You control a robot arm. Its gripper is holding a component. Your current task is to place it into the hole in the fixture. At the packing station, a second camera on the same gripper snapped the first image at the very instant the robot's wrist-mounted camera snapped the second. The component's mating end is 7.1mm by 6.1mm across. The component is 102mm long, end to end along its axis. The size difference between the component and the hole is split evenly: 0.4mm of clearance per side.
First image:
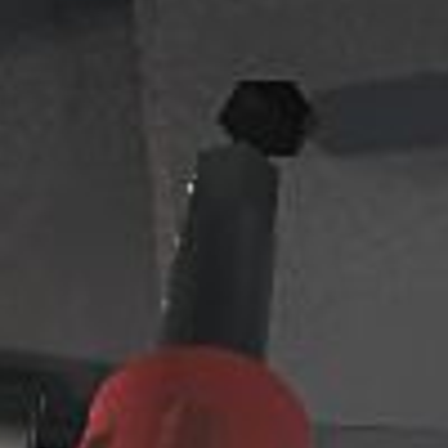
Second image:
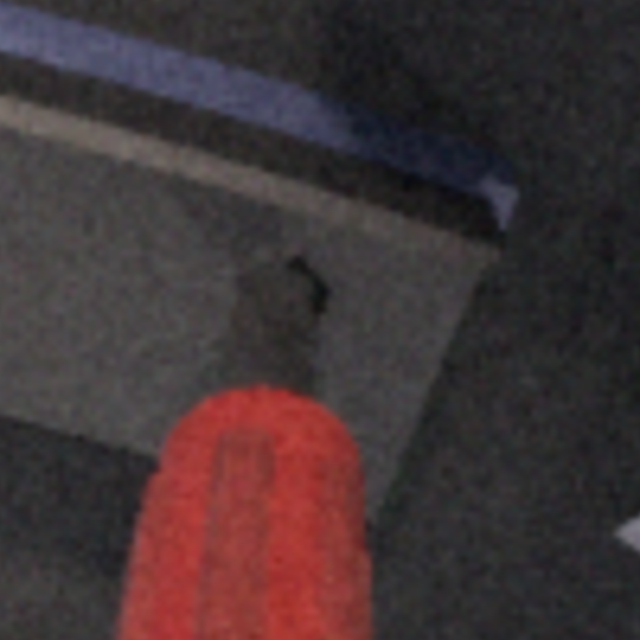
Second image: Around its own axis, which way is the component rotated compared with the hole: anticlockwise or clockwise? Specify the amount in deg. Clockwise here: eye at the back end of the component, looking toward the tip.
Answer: 17° anticlockwise
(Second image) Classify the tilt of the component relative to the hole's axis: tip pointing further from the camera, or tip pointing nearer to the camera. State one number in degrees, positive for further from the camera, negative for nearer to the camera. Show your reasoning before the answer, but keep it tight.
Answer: Tip at [274, 296]
50 mm back along its center line: [251, 607]
If it were straight, that would be at [251, 607]
The difference has a component of 0.0 px further from the camera
At about 14.3 px/mm, that's 0.0 / 14.3 = 0.0 mm
Its back end leans asin(0.0 / 50) = 0° that way
Answer: 0
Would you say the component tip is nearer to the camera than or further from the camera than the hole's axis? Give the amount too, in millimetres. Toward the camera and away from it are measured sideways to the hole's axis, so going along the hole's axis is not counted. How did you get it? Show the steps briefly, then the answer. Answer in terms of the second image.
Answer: The second image: tip at [274, 296], hole at [286, 296]
The first image: tip at [235, 177], hole at [268, 119]
Let g be the gap along the axis, d the offset away from the second image's camera, and s the offset to the right in the second image
s ≈ -1.1 mm
In the second image it looks 0.1 mm out along the axis: 0.37 g + 0.93 d + 0.01 s = 0.1
In the first image it looks 4.8 mm out along the axis: 0.46 g - 0.34 d - 0.82 s = 4.8
Solving: g = 6.6 mm, d = -2.5 mm
Answer: 2.5 mm nearer
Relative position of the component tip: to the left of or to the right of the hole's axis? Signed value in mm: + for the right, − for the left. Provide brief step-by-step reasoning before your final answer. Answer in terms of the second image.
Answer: Tip at [274, 296], hole at [286, 296]
Gap along the axis ≈ 6.7 mm
Pushed straight in, it lands at [276, 268]
Its miss has a component of 12.3 px to the left
Scale that way ≈ 11.71 px/mm
Offset = 12.3 / 11.71 = 1.1 mm
Answer: -1.1
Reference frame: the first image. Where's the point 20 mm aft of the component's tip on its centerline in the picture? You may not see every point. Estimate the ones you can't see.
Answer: [216, 317]
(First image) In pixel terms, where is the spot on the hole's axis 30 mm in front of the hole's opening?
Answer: [245, 324]
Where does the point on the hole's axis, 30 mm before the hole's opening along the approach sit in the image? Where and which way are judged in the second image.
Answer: [278, 448]
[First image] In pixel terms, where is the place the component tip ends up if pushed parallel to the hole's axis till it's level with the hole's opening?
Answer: [240, 137]
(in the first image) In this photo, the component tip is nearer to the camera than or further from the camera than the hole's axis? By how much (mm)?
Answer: 2.0 mm further
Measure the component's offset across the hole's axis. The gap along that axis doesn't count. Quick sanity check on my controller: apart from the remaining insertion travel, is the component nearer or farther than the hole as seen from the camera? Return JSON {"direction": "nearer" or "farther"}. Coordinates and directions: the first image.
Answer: {"direction": "farther"}
